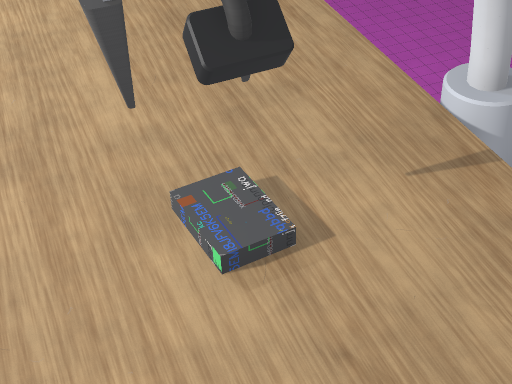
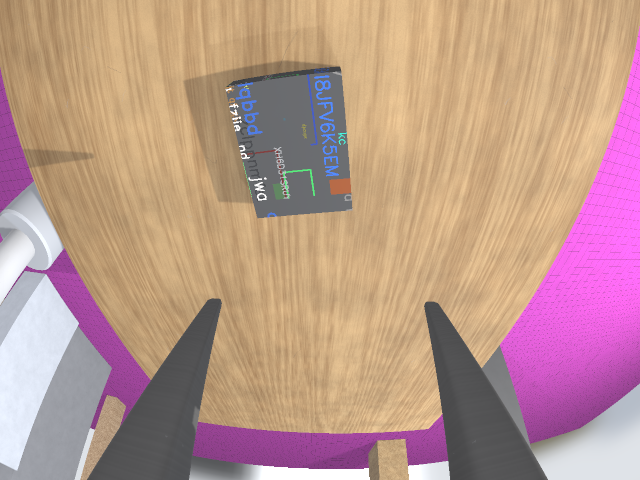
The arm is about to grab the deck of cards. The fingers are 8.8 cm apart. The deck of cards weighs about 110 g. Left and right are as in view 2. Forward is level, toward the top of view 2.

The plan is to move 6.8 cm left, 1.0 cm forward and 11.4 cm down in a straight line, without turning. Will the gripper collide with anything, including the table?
Yes.
